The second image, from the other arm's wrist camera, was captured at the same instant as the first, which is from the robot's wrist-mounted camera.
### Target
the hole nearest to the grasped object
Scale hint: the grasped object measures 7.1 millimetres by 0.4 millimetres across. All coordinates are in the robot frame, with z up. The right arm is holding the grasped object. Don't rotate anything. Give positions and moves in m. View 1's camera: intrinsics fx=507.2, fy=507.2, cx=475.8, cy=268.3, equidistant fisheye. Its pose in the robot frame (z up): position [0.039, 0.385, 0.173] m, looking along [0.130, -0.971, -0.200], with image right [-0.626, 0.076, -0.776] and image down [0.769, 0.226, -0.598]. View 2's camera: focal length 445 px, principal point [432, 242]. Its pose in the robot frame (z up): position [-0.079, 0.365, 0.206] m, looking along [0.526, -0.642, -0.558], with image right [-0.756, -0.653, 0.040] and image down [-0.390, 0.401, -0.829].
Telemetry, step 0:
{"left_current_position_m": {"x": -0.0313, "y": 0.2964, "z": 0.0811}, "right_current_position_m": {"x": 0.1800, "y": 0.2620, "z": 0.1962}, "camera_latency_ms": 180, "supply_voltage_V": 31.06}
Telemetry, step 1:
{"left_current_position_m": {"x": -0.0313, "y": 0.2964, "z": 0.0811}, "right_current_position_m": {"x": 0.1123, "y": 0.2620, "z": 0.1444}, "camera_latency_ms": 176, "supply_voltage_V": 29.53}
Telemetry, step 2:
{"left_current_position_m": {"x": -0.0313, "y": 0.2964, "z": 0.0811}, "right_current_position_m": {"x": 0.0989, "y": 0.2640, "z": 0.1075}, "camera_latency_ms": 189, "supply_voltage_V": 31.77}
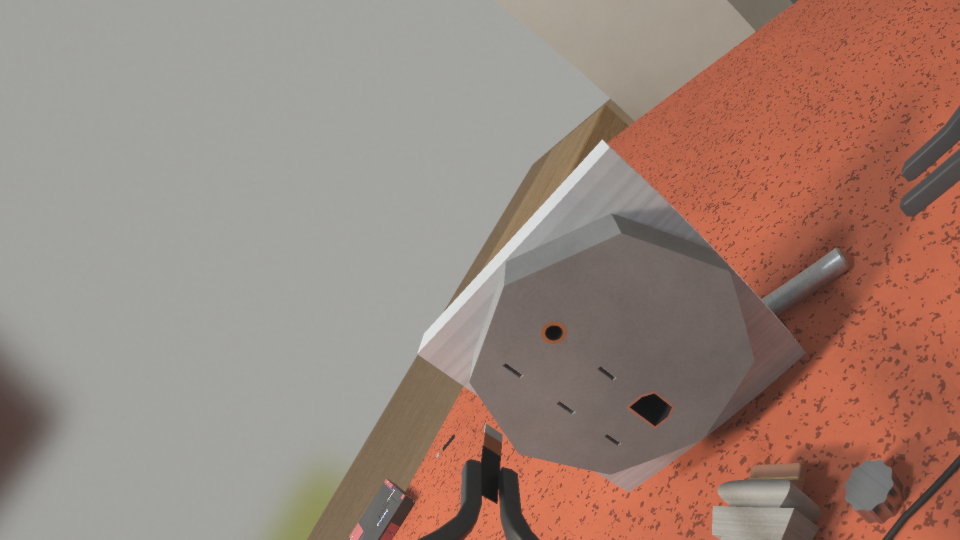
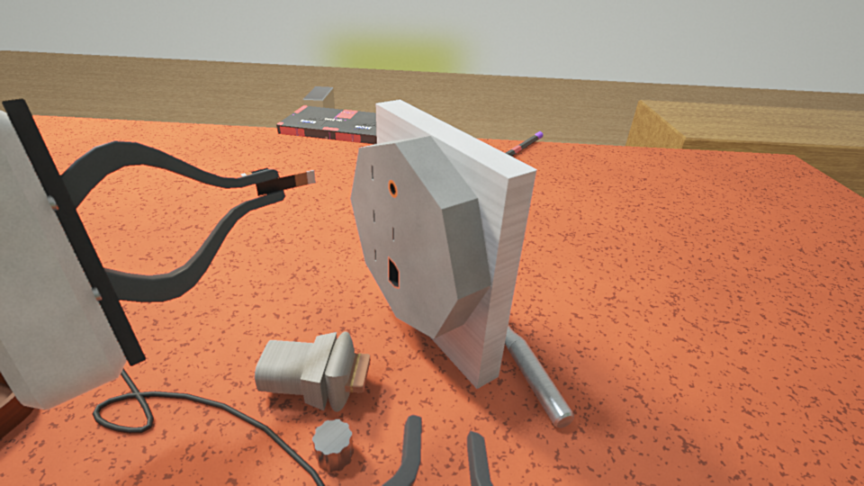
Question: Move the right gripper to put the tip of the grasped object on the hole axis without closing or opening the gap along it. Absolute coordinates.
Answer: {"x": 0.0942, "y": 0.2652, "z": 0.1048}
